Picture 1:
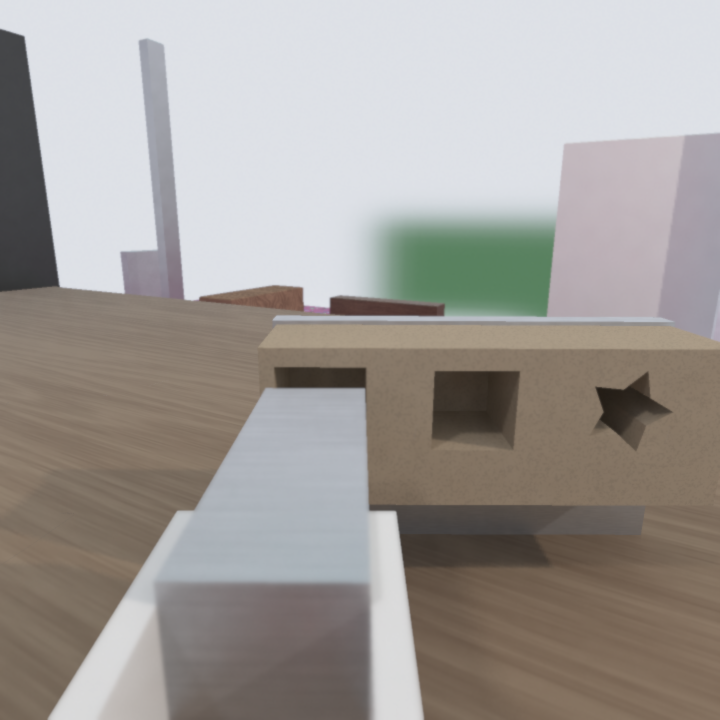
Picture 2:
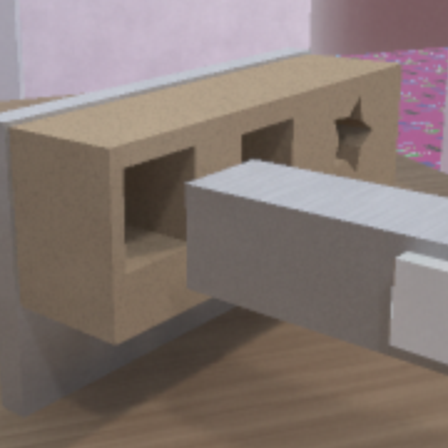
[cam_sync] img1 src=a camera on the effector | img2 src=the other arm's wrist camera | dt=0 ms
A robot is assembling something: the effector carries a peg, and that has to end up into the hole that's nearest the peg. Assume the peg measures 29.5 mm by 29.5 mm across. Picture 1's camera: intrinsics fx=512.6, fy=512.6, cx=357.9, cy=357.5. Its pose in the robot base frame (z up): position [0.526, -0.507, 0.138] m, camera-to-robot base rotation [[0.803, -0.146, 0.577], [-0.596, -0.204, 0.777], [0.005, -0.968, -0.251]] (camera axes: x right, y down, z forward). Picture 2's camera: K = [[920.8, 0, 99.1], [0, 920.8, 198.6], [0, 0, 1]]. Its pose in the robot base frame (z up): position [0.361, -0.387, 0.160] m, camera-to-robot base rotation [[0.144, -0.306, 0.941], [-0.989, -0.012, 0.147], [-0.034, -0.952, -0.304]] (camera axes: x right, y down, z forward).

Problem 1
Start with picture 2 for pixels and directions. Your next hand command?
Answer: It's lined up and straight, so slide it straight in.
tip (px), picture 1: (316, 434)
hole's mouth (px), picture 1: (320, 410)
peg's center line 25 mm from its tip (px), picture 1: (308, 472)
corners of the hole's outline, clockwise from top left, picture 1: (273, 367), (366, 367), (365, 452), (277, 452)
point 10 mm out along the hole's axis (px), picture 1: (318, 421)
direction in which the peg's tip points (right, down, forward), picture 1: [0.00, -0.25, 0.97]
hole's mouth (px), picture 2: (161, 208)
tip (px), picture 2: (220, 222)
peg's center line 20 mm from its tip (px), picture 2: (282, 238)
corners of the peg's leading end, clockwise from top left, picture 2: (185, 183), (253, 159), (251, 257), (186, 288)
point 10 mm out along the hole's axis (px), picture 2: (188, 215)
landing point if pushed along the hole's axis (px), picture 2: (161, 207)
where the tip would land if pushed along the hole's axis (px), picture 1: (320, 409)
